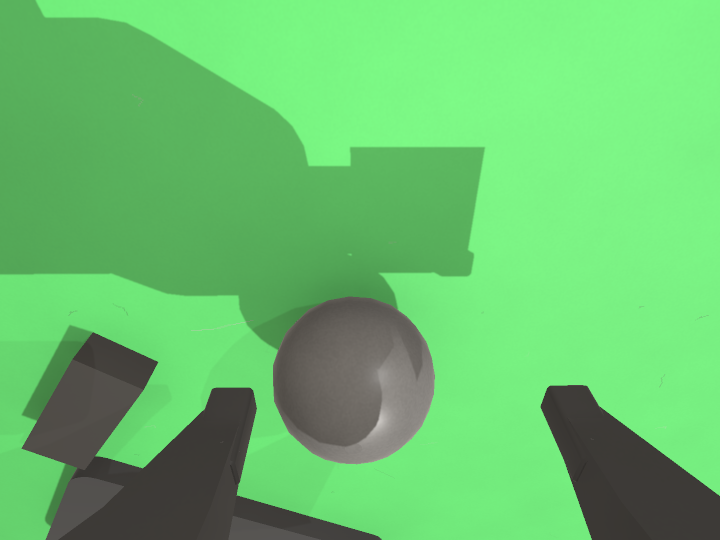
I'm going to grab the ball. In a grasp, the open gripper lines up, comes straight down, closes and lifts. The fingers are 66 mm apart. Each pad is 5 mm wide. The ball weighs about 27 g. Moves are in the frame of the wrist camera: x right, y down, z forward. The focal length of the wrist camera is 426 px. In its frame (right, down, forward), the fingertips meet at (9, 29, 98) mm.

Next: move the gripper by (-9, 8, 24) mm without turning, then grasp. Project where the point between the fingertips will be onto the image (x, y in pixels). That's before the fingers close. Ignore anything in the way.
(359, 400)

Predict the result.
It's held firmly, and lifts cleanly.

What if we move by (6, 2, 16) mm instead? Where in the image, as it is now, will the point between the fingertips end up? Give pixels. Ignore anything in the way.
(416, 385)

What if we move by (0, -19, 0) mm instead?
(401, 314)

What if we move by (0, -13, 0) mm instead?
(399, 340)
